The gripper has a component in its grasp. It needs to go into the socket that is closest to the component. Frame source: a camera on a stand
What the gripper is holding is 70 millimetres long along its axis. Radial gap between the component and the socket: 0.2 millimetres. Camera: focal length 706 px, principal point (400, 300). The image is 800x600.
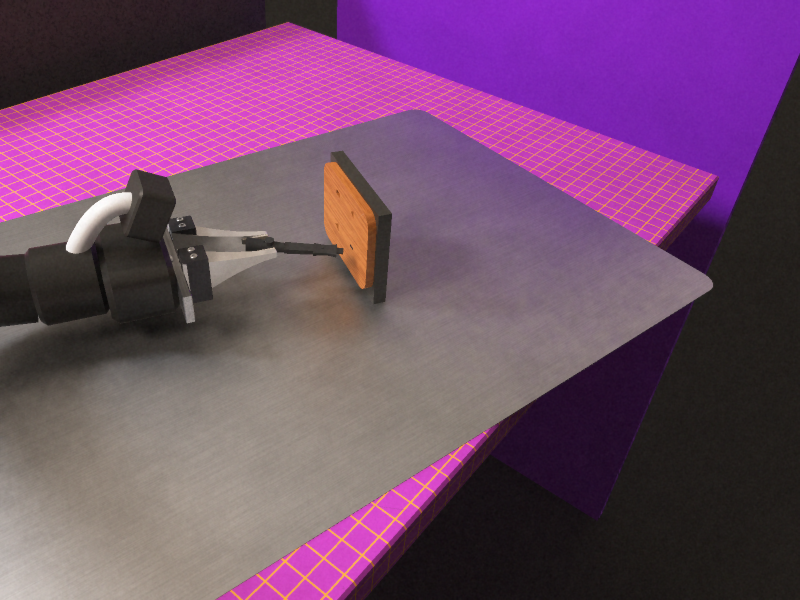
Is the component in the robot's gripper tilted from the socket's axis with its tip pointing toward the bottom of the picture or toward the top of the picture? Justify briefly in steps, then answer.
Tip at (343, 251)
50 mm back along its center line: (274, 247)
If it were straight, that would be at (277, 264)
The difference has a component of 17.6 px toward the top of the picture
At about 1.4 px/mm, that's 17.6 / 1.4 = 12.6 mm
Its rear end leans asin(12.6 / 50) = 15° that way, so its tip points toward the bottom of the picture
Final answer: down
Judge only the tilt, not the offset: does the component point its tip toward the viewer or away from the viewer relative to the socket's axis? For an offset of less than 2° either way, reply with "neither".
toward
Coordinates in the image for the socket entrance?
(351, 247)
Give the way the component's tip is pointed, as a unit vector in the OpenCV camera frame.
[1.00, 0.05, 0.08]
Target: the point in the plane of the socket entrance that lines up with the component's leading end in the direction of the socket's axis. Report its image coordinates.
(354, 249)
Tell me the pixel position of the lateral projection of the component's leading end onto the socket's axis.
(340, 249)
